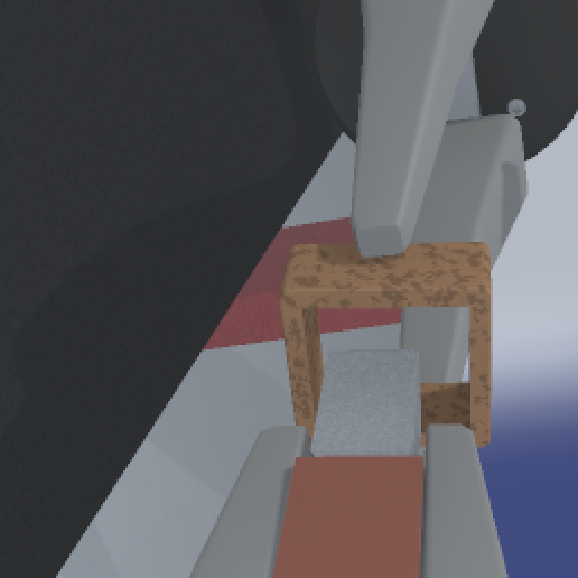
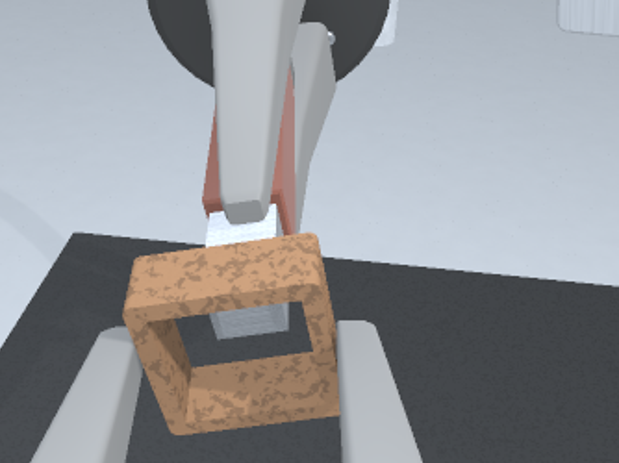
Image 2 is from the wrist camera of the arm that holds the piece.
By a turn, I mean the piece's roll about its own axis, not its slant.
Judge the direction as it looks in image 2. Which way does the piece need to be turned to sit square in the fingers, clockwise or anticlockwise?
Clockwise

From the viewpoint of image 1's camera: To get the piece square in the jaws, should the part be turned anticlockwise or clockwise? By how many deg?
Anticlockwise, 8 degrees

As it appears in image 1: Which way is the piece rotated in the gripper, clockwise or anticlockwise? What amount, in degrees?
Clockwise, 8 degrees

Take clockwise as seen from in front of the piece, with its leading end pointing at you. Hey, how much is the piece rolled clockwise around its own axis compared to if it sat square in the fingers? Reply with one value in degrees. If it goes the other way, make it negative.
8
